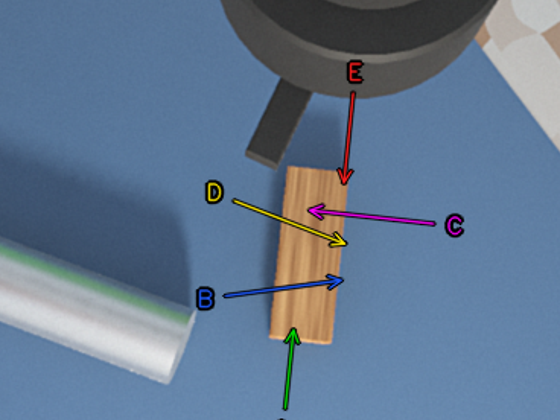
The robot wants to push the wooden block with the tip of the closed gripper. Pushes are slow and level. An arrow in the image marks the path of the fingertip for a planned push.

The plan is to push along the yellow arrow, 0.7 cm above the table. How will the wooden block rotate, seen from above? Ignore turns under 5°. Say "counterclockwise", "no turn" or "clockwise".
clockwise
